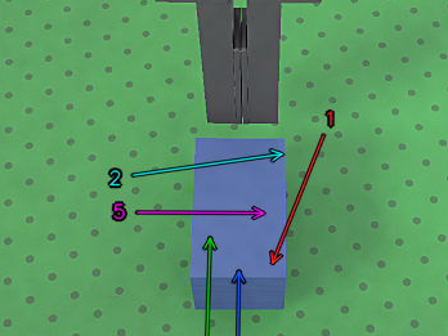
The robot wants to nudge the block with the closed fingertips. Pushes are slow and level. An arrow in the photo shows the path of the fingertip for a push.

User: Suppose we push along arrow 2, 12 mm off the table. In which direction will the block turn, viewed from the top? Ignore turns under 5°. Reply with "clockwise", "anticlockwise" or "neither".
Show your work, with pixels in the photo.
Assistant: The push goes from [132, 175] to [282, 154].
In the photo, it goes mostly right.
The center of mass is at [239, 224].
The push's line passes above the center of mass.
Pushing right, above the center of mass, turns it clockwise.
Answer: clockwise
